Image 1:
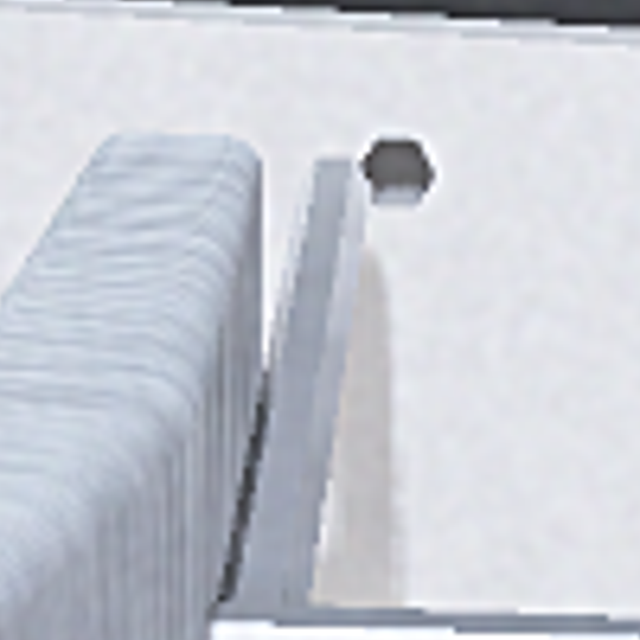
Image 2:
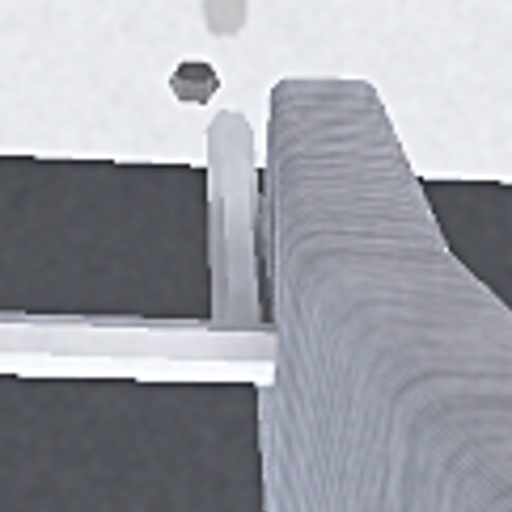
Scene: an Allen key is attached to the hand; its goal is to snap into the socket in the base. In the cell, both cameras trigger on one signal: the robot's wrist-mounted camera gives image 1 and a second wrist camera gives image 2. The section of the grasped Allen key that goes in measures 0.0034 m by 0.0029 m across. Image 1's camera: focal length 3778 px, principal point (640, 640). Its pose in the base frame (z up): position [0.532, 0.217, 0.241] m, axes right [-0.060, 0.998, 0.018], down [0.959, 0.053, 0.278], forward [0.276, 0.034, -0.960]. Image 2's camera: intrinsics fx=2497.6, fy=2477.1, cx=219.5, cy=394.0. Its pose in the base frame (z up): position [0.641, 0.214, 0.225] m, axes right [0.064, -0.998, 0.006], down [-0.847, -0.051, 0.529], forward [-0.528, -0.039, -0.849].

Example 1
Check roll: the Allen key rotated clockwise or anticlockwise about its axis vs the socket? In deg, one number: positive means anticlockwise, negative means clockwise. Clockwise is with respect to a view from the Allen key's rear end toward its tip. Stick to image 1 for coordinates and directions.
1
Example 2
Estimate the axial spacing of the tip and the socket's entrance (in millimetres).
6.8 mm
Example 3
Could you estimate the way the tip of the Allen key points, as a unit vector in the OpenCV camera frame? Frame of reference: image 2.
[-0.01, -0.35, 0.93]
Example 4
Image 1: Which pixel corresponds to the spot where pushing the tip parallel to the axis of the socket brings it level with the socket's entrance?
(344, 162)
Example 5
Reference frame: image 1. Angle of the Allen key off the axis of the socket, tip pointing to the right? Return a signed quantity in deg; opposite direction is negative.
0
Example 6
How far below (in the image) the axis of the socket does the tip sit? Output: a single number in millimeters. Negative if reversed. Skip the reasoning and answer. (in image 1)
-0.6
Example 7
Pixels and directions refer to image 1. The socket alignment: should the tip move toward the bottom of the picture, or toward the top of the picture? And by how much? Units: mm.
down, 0.6 mm
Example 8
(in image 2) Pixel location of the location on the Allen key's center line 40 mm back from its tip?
(241, 304)
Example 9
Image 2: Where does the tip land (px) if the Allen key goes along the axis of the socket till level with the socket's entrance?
(228, 89)
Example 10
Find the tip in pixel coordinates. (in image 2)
(229, 129)
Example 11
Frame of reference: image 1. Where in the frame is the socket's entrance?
(396, 173)
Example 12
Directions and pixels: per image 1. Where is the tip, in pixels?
(336, 184)
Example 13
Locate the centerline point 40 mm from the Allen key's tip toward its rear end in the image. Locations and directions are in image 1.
(272, 551)
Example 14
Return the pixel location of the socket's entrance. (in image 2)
(194, 82)
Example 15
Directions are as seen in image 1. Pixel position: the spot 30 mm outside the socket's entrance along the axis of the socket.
(364, 287)
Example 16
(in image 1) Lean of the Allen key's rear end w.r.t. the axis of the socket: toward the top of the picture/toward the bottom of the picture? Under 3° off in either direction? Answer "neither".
down
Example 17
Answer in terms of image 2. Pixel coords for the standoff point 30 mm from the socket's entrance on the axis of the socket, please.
(193, 276)
